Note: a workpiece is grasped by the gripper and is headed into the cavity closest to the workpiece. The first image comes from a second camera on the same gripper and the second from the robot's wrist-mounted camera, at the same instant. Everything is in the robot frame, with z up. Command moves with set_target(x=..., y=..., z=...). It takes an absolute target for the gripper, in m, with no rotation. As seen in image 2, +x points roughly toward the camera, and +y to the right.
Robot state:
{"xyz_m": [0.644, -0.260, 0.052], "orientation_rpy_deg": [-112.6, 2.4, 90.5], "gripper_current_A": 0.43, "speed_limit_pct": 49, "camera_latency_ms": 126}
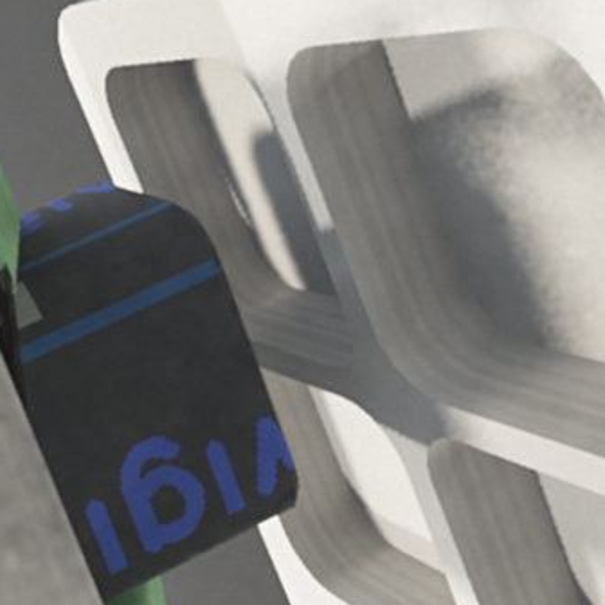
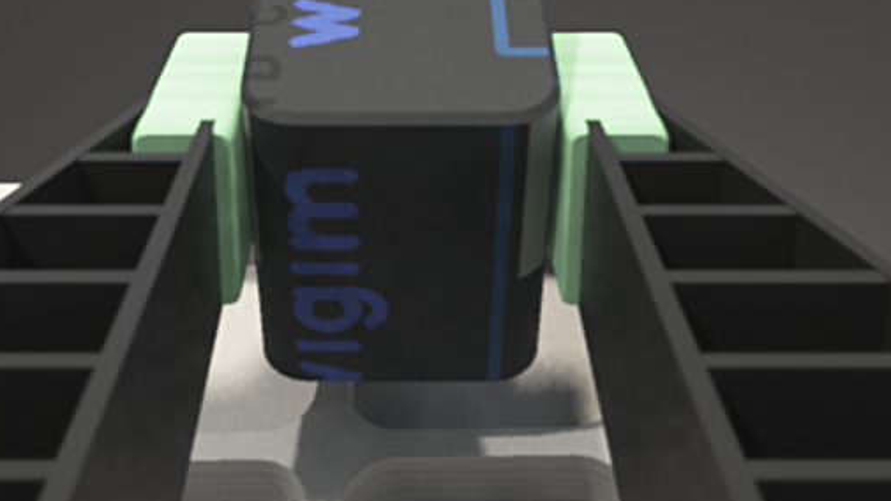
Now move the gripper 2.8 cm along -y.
set_target(x=0.644, y=-0.288, z=0.052)
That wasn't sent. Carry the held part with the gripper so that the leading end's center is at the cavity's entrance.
set_target(x=0.642, y=-0.250, z=0.043)
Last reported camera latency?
126 ms
